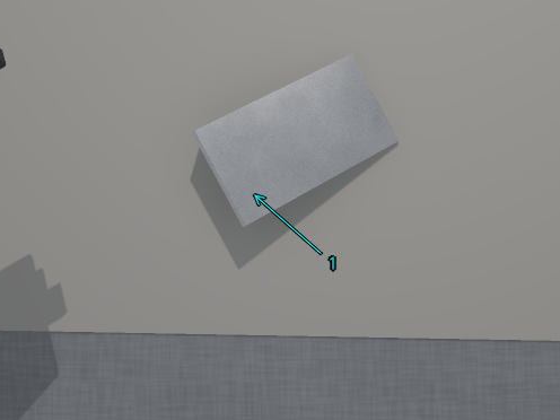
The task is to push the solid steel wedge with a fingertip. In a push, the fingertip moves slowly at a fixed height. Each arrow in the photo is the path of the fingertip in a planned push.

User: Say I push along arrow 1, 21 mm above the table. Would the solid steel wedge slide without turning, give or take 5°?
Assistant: No
